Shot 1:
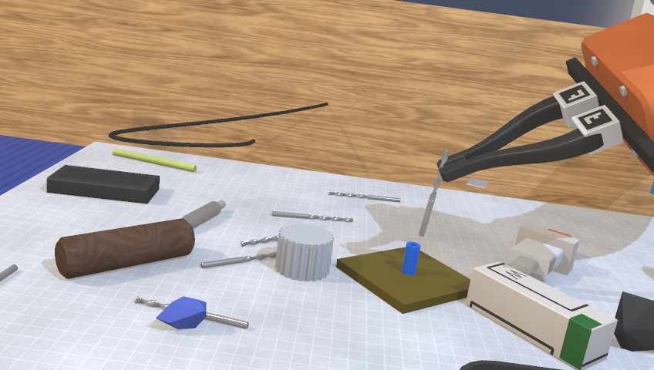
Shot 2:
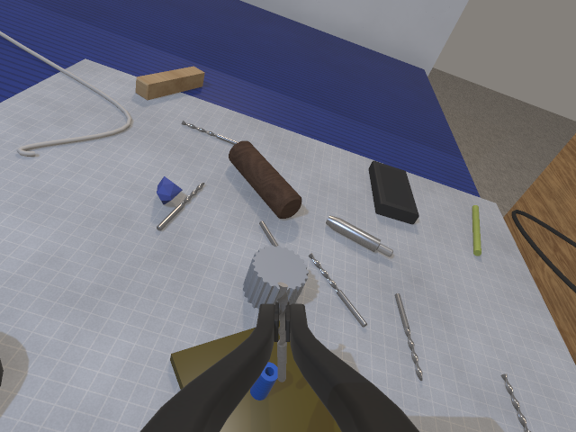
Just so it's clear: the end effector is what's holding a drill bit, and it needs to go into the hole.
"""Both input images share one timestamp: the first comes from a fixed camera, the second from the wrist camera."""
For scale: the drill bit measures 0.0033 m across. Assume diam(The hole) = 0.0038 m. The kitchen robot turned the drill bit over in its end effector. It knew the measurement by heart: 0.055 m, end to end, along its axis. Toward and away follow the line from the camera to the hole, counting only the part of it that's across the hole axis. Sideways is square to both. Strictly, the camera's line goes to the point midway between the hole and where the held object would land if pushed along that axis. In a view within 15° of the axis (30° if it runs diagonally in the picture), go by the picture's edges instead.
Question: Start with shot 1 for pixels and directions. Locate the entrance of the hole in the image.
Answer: [413, 244]

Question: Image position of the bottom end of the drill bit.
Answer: [421, 235]

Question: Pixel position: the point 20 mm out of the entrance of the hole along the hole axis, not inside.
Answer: [419, 210]

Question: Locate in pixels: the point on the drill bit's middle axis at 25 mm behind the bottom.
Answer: [432, 199]

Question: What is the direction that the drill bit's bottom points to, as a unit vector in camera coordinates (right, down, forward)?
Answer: [-0.15, 0.82, 0.55]

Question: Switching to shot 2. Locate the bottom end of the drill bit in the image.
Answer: [281, 378]

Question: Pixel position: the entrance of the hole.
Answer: [269, 371]

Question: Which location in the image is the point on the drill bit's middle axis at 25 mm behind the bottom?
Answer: [282, 342]

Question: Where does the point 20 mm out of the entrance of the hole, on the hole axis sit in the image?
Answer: [284, 344]

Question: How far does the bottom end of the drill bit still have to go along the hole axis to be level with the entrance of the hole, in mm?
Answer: 4 mm

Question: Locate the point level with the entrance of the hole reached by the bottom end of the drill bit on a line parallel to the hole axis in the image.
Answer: [278, 383]

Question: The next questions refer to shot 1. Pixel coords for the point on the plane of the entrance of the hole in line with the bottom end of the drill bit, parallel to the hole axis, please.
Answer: [419, 242]

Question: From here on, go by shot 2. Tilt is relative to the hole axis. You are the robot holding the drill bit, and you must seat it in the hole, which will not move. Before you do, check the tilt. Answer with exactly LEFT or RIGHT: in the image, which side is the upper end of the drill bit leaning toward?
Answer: LEFT

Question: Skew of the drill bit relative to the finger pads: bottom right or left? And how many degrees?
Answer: 0.0 degrees

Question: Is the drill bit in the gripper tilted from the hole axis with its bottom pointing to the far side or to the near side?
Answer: far side

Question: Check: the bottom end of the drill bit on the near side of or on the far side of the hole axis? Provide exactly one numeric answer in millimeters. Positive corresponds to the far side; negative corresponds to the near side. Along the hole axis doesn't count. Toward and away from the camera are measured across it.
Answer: -2

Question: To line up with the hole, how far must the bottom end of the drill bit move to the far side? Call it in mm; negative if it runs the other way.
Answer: 2
